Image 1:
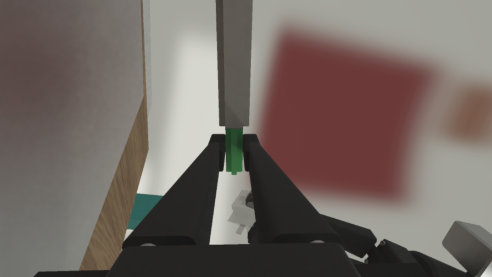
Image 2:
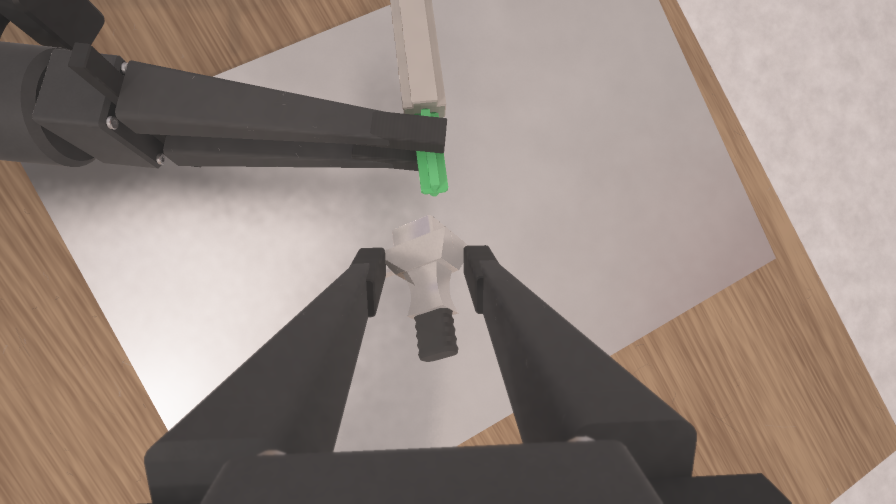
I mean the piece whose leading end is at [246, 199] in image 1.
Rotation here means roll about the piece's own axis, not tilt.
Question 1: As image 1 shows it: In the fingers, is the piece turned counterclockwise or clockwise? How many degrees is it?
clockwise, 30°

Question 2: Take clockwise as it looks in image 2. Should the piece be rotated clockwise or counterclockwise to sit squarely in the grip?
clockwise

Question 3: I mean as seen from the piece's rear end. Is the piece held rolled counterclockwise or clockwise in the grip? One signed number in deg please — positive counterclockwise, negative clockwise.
30
